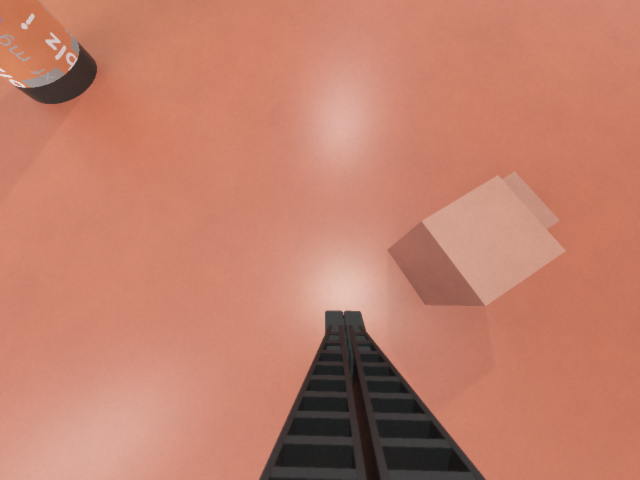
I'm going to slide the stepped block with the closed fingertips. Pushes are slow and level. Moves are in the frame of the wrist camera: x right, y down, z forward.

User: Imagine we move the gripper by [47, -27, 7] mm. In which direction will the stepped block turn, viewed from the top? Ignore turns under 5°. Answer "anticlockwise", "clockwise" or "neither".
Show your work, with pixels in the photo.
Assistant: The push goes from [342, 321] to [425, 268].
In the photo, it goes mostly right.
The center of mass is at [464, 243].
The push's line passes through the center of mass.
Pushing right, through the center of mass, slides it with almost no turn.
Answer: neither
